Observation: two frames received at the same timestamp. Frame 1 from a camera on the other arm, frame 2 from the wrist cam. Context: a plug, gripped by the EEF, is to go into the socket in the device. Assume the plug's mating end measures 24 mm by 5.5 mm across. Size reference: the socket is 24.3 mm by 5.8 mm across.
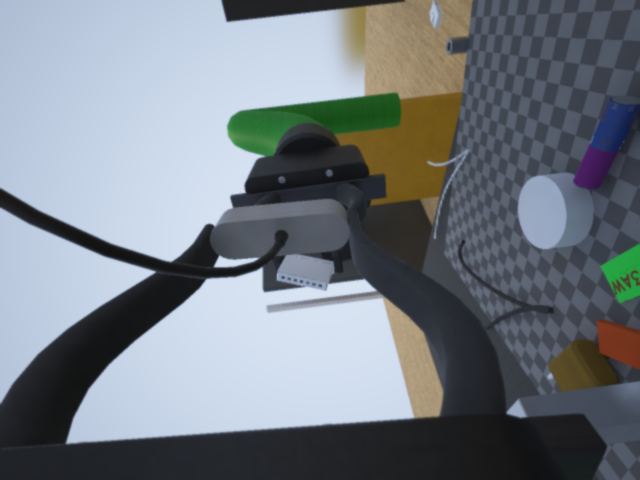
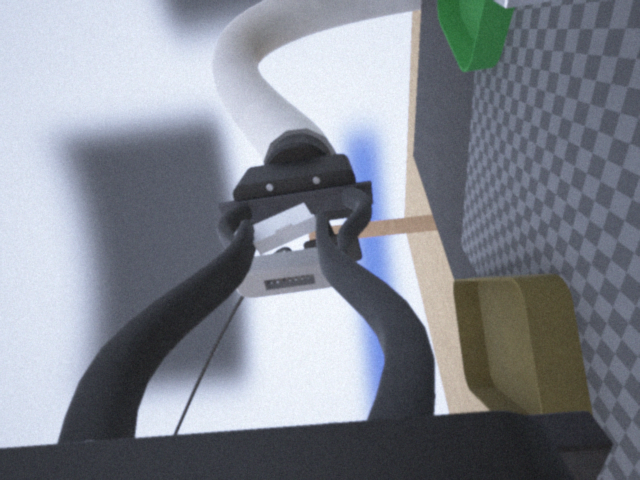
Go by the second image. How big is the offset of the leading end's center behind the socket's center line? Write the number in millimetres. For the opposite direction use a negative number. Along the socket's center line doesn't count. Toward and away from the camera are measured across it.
-32.8

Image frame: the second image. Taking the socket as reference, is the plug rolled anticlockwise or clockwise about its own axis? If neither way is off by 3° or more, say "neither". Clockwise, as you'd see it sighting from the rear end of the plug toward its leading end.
Anticlockwise

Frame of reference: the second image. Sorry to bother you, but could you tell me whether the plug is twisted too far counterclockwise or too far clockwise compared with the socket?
Counterclockwise

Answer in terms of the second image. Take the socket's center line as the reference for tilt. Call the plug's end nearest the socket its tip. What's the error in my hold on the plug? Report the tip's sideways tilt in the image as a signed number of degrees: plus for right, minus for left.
-14°

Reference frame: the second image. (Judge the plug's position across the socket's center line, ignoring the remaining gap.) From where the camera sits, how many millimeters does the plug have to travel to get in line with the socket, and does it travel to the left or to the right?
8.6 mm, to the right

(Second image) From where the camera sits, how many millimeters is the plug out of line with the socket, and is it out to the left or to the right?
8.6 mm, to the left

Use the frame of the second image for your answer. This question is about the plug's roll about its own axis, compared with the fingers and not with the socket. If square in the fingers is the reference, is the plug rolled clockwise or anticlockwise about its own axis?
Anticlockwise

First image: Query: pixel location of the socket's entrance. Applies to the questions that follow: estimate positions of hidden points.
x=285, y=218

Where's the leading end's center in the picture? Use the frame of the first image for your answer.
x=301, y=281

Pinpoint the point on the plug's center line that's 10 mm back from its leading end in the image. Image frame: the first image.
x=307, y=269

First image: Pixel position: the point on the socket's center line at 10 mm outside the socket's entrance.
x=286, y=209

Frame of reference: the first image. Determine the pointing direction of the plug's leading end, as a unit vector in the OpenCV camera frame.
[-0.22, 0.52, -0.82]

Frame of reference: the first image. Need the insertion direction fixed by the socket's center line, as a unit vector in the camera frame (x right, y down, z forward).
[0.01, 0.47, -0.88]

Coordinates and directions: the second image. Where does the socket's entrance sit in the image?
x=289, y=282

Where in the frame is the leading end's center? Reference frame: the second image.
x=280, y=219

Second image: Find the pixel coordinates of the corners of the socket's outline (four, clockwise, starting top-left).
x=263, y=280, x=313, y=273, x=315, y=283, x=266, y=290

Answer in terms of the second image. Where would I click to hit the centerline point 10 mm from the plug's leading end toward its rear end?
x=284, y=229

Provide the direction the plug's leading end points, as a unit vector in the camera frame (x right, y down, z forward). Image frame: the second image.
[-0.27, -0.45, 0.85]

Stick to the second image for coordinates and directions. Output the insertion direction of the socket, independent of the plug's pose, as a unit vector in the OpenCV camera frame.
[-0.02, -0.45, 0.89]

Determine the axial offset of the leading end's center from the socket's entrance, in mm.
3.0 mm

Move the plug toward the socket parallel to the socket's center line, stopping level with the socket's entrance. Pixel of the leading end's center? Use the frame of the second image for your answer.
x=280, y=216

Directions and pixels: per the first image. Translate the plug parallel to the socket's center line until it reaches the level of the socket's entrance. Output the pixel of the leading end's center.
x=301, y=285

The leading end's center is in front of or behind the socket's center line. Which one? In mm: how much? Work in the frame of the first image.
Behind, 32.2 mm

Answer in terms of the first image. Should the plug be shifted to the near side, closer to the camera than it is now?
Yes
